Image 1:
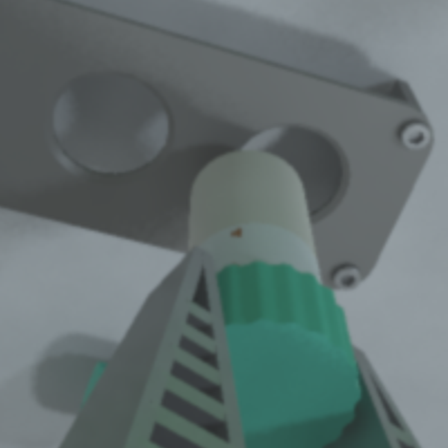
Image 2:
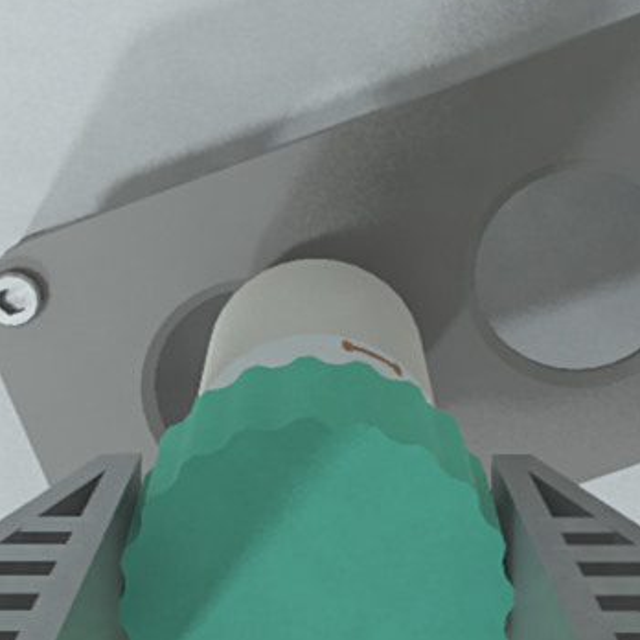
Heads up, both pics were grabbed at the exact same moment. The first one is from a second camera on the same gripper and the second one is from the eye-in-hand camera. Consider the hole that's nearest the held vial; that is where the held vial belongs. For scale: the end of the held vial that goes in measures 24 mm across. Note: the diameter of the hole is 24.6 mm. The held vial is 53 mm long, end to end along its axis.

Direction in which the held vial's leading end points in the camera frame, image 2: [0.01, -0.20, 0.98]
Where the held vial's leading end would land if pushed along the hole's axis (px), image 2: (315, 340)
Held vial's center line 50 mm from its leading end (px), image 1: (260, 380)
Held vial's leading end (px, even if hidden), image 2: (315, 359)
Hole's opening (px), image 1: (287, 178)
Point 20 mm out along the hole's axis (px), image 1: (296, 233)
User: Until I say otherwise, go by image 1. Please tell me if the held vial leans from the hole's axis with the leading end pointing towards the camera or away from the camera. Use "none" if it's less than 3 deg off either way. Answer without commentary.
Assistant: none
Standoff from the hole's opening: 6.2 mm
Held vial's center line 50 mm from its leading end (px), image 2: (315, 582)
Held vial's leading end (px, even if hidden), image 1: (247, 196)
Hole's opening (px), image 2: (257, 390)
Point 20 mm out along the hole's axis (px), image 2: (249, 461)
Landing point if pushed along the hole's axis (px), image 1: (246, 180)
